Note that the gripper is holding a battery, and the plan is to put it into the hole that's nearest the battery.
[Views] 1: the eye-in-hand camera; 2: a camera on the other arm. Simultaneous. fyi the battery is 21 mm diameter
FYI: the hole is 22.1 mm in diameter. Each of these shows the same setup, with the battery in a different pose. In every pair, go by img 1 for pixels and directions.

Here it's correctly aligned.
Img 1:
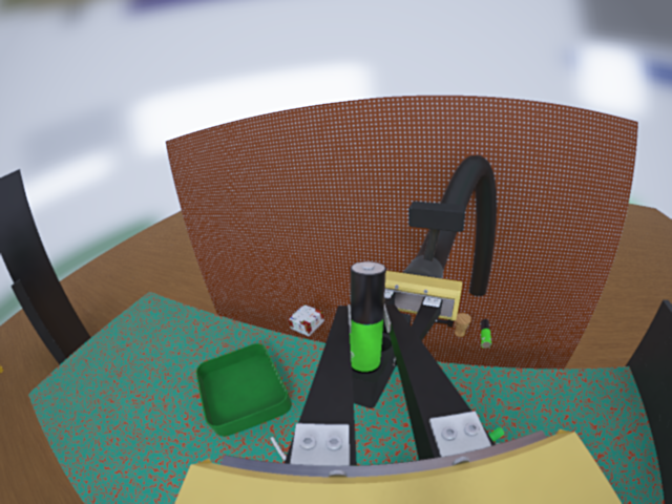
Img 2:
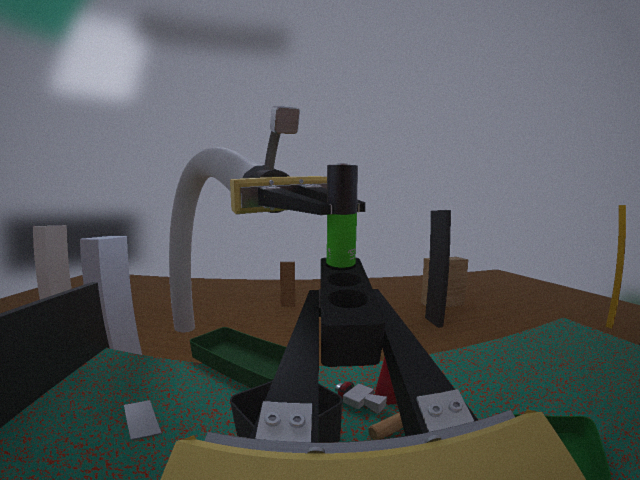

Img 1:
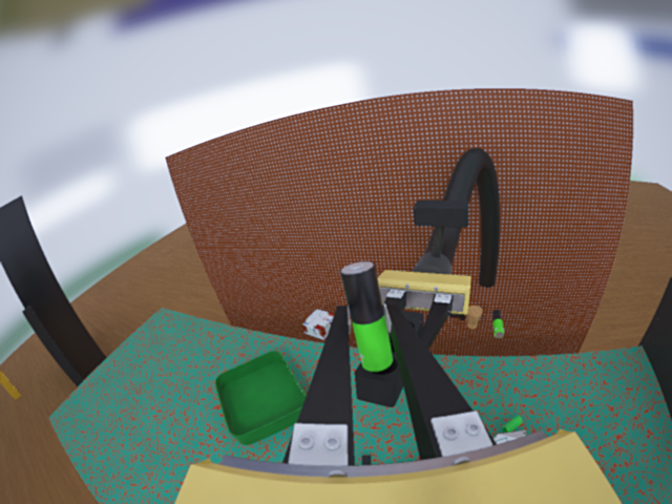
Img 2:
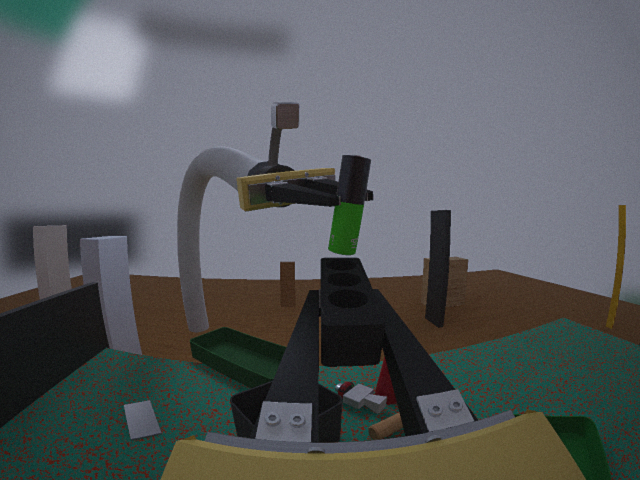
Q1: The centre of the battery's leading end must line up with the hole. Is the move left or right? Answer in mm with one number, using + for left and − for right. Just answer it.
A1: -3.4
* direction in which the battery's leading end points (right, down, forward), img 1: [0.23, 0.95, 0.22]

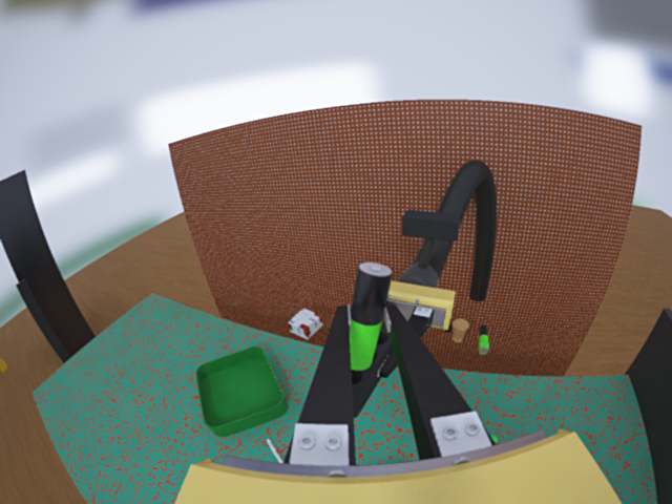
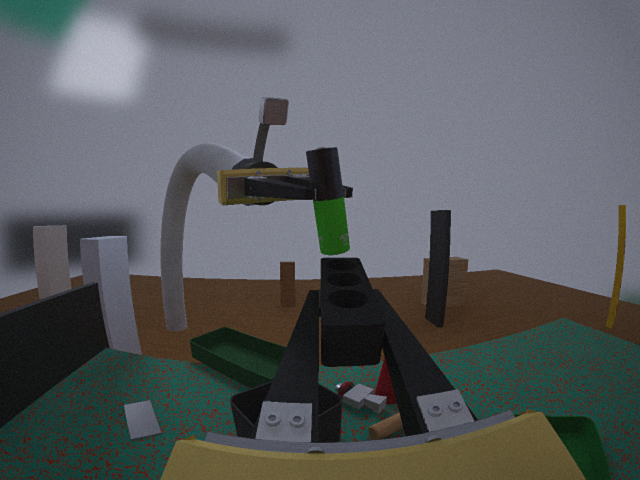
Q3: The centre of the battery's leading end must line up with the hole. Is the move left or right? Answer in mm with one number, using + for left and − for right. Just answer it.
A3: 5.8
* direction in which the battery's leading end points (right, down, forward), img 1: [-0.12, 0.94, 0.31]

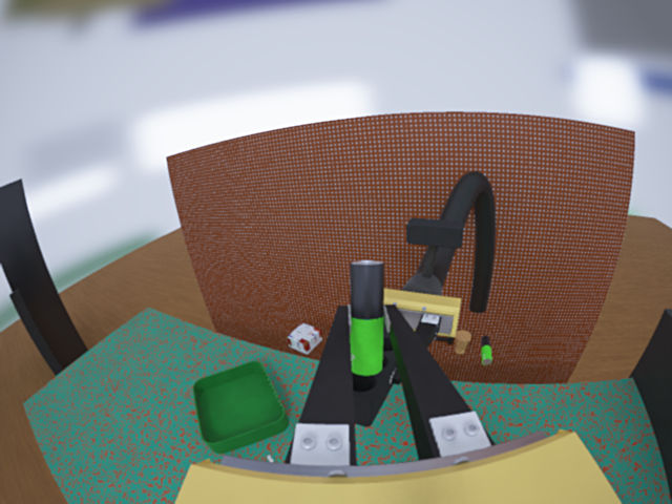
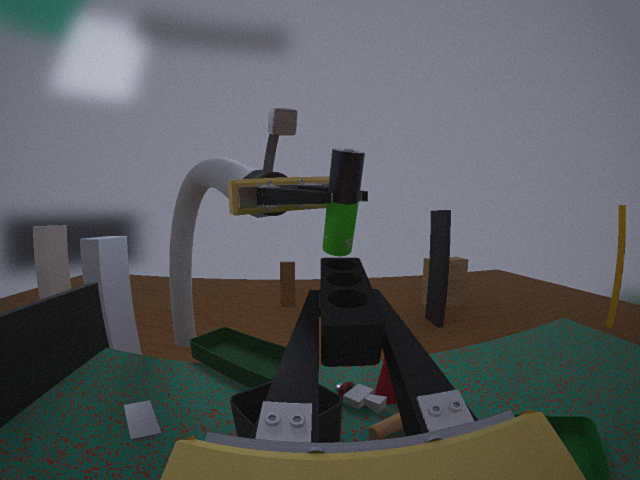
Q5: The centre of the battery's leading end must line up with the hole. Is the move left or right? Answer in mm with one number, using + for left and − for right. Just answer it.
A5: 3.3
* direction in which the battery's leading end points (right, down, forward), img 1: [0.01, 1.00, 0.02]
